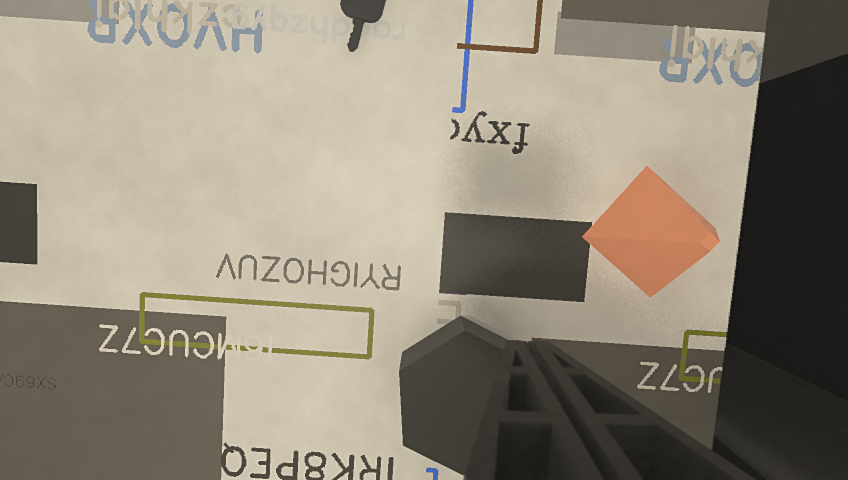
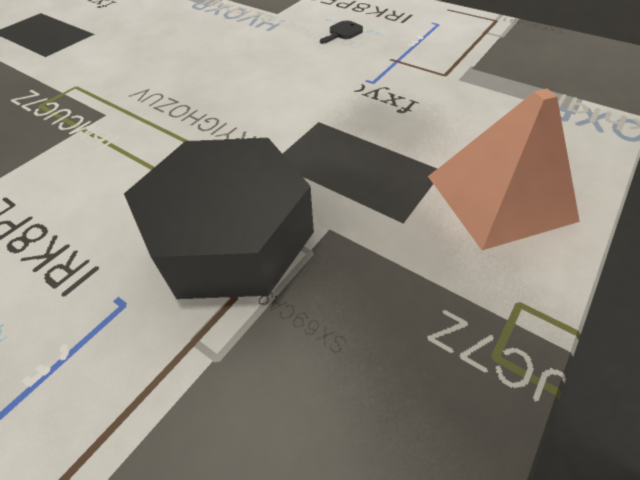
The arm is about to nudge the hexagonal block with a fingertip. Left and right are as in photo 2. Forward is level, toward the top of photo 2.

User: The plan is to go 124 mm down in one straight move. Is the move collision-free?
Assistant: Yes
